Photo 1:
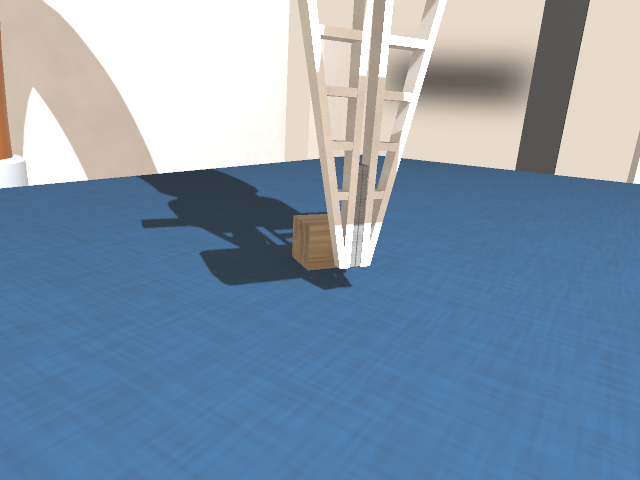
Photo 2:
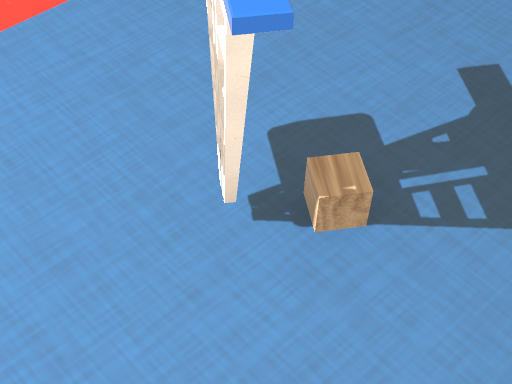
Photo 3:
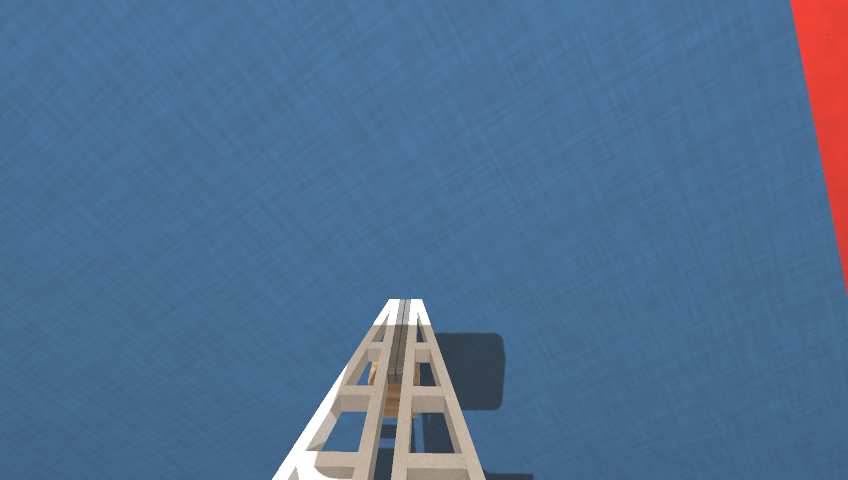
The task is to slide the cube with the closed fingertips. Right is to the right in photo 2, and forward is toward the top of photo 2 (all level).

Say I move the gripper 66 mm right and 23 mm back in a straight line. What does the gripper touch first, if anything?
The cube
